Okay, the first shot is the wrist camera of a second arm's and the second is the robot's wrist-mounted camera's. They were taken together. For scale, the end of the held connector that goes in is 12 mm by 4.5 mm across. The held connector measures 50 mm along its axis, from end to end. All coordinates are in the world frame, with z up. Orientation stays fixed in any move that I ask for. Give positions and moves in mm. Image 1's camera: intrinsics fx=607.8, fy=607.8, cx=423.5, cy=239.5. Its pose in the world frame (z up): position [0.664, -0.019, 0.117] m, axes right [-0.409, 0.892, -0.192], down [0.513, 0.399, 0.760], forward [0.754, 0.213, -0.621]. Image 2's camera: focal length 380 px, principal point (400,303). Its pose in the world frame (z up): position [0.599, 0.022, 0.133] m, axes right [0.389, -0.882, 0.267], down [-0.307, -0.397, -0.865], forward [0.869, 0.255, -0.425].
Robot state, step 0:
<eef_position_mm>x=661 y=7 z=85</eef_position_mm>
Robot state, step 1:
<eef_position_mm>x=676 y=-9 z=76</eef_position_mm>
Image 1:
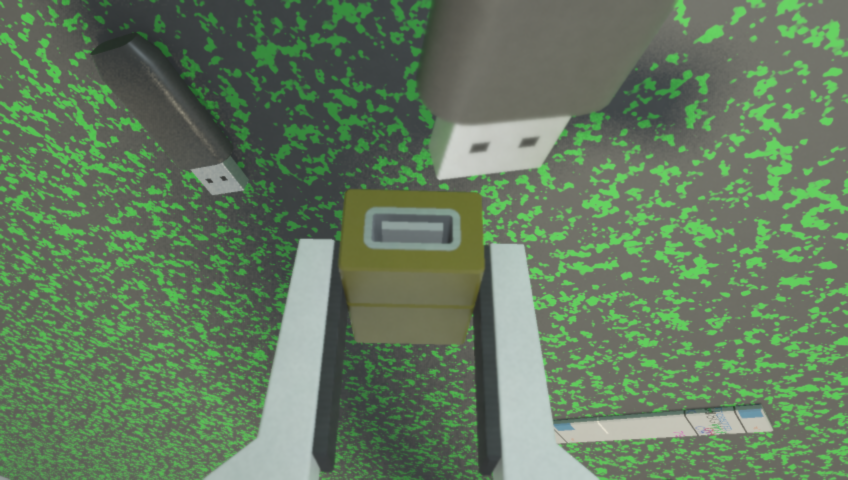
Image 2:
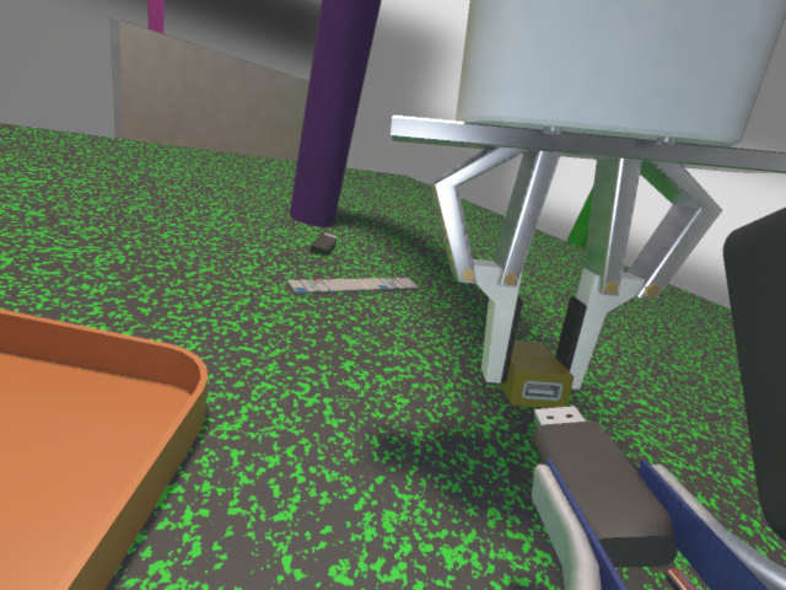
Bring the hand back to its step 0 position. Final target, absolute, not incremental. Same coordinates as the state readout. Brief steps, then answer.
Now at x=676 y=-9 z=76
Move by x=-15 y=16 z=9
x: 676 - 15 = 661
y: -9 + 16 = 7
z: 76 + 9 = 85
Answer: x=661 y=7 z=85
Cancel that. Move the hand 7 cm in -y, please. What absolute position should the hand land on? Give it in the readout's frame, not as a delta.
x=676 y=-79 z=76
